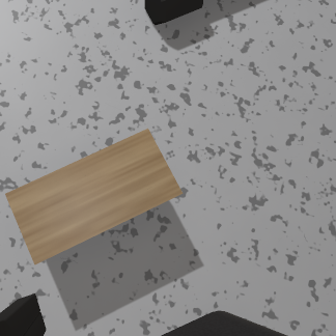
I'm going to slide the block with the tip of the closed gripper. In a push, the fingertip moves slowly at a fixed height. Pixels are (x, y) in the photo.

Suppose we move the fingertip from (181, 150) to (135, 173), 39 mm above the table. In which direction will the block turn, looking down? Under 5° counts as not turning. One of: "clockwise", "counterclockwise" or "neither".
neither
